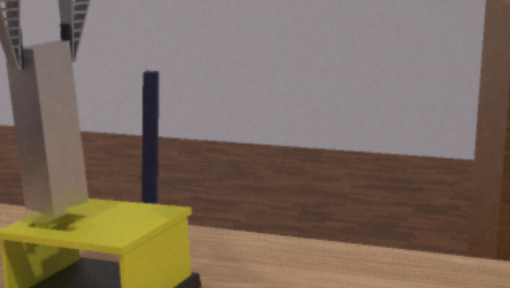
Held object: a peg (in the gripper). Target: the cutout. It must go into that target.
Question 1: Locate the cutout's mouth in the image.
(62, 221)
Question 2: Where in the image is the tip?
(60, 206)
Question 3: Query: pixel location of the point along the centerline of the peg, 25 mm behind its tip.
(56, 173)
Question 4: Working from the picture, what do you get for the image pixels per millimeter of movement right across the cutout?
1.4
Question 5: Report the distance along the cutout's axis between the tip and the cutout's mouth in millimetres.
11.7 mm
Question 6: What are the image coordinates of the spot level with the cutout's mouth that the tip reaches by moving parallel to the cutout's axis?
(62, 221)
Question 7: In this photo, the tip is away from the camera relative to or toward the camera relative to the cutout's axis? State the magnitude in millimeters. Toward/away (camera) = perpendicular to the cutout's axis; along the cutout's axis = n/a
Unclear from this view: probably between 3.0 mm toward and 13.0 mm away. A closer look or another angle would help.
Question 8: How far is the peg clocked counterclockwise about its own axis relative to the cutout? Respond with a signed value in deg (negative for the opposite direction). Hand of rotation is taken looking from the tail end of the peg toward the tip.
-22
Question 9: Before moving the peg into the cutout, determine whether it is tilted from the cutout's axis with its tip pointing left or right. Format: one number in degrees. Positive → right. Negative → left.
2
